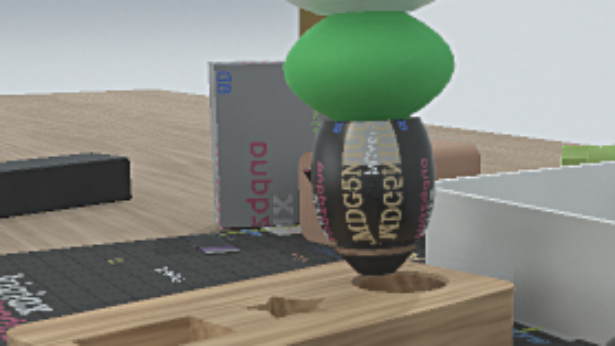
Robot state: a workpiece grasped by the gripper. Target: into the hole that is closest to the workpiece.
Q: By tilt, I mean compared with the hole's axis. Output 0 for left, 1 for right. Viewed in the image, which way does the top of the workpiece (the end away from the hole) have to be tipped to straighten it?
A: 1

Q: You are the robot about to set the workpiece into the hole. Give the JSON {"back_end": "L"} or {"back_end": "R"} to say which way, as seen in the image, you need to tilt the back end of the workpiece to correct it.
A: {"back_end": "R"}

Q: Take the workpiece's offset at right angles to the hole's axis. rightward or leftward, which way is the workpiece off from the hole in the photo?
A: leftward

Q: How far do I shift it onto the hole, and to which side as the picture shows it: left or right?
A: 6.0 mm to the right

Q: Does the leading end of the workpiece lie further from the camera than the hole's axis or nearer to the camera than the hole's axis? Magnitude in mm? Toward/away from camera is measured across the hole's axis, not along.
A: Unclear from this view: somewhere between 3.0 mm nearer and 8.0 mm further. I'd look again from closer, or from another side.
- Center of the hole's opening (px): (400, 281)
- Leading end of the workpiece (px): (376, 272)
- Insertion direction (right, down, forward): [0.01, 0.96, 0.29]
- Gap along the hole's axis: 2.1 mm
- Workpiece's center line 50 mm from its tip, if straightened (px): (376, 72)
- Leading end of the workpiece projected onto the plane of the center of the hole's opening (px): (376, 279)
